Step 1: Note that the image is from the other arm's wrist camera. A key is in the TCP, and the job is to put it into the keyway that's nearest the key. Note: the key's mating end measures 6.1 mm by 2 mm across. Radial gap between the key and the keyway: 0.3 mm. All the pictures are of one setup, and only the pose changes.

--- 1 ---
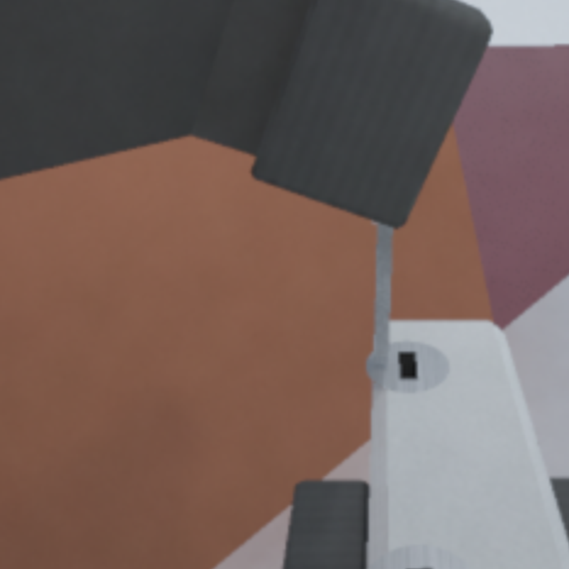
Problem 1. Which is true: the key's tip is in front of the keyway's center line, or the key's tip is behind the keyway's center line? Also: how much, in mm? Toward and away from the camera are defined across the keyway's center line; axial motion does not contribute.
0 mm
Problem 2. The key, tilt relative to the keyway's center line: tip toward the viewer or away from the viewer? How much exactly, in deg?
4 deg away
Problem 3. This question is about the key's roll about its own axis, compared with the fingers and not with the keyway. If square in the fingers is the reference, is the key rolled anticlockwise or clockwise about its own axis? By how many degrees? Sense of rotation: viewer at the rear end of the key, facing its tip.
0 deg
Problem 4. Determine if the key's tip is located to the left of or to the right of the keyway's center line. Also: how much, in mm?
4 mm left
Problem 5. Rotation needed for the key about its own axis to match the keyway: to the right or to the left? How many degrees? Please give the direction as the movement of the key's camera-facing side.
0 deg
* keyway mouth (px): (407, 365)

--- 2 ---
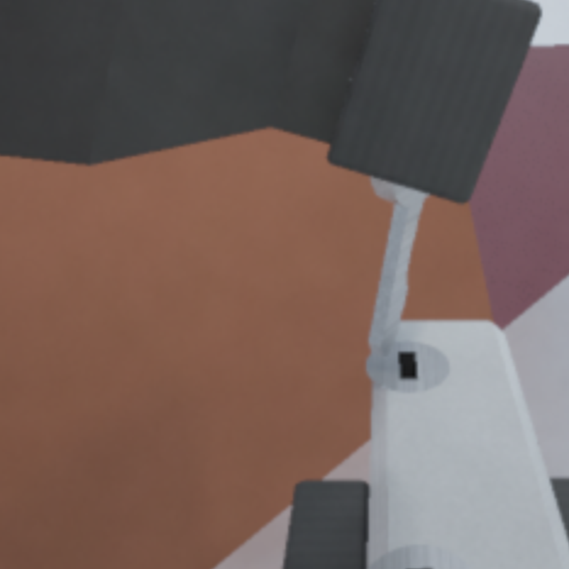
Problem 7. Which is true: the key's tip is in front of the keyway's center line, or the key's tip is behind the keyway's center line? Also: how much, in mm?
1 mm behind
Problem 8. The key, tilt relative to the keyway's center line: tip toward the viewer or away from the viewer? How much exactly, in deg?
1 deg toward
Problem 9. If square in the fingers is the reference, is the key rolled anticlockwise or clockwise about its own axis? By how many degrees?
27 deg clockwise
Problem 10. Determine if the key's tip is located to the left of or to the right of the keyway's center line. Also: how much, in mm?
4 mm left
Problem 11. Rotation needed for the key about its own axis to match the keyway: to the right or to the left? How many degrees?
27 deg right
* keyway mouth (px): (407, 365)

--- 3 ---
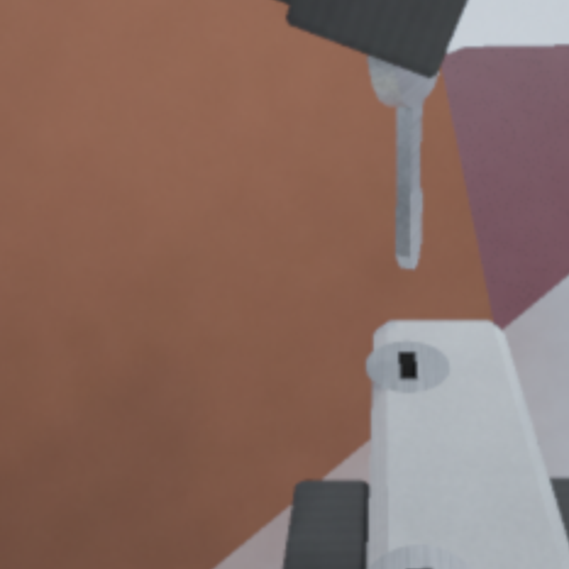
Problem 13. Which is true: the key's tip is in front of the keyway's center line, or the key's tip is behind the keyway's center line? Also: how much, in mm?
3 mm behind
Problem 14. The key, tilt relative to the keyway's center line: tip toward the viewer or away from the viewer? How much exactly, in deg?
2 deg away
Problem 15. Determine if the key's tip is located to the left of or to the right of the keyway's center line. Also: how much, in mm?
0 mm
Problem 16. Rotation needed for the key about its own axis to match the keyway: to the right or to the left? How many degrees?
19 deg right
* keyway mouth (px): (407, 365)
